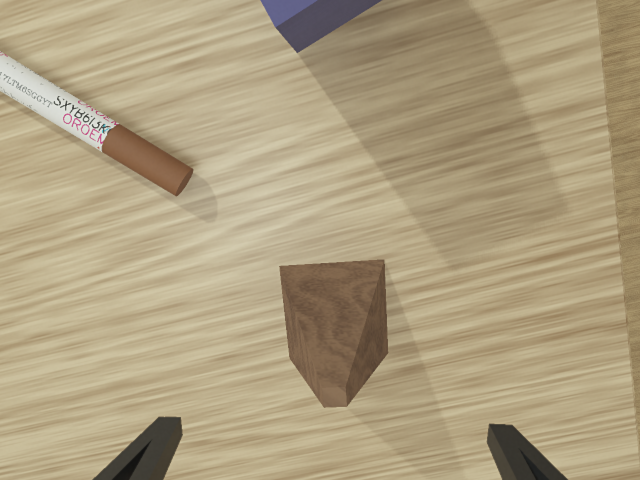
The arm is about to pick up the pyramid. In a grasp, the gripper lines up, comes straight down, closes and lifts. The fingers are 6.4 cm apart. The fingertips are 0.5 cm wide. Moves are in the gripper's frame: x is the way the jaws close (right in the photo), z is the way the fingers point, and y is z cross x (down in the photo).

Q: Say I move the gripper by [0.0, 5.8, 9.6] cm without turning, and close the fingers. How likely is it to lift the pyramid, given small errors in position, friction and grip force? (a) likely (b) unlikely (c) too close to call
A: c
